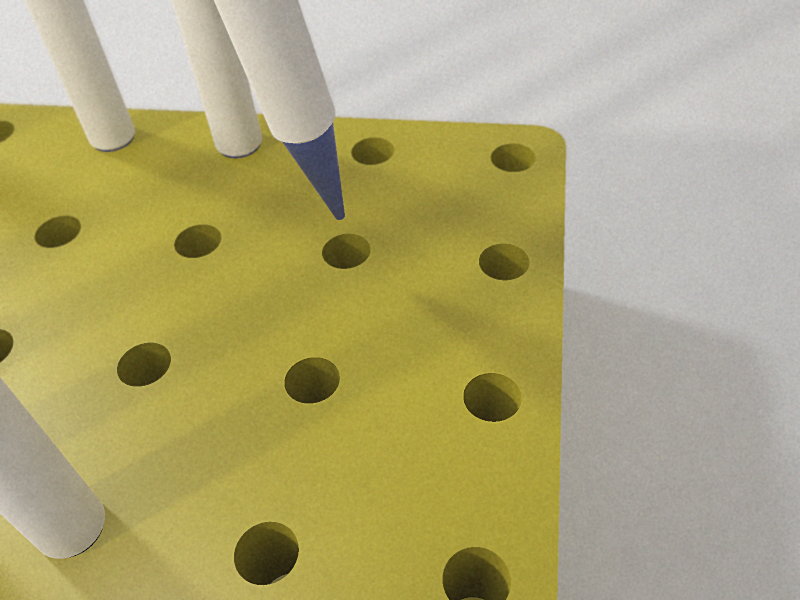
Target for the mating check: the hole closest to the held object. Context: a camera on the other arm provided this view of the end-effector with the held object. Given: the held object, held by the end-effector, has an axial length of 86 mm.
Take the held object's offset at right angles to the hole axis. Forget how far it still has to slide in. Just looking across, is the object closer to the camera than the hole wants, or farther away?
closer
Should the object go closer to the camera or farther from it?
Farther
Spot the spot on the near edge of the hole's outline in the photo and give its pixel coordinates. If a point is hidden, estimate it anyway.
[349, 268]
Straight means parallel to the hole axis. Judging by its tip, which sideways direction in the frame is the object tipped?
Right
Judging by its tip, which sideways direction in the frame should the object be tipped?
Left
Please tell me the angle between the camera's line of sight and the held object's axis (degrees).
47°
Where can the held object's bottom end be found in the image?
[340, 216]
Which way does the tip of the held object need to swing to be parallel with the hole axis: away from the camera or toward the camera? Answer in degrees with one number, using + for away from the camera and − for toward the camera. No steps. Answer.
-1
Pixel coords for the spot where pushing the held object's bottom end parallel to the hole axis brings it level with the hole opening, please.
[348, 268]
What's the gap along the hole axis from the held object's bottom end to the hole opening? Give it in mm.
12.8 mm
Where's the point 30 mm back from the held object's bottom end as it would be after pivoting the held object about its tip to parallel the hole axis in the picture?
[314, 57]
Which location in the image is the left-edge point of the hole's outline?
[322, 254]
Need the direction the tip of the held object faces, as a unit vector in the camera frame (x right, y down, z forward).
[0.21, 0.59, 0.78]
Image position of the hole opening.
[346, 250]
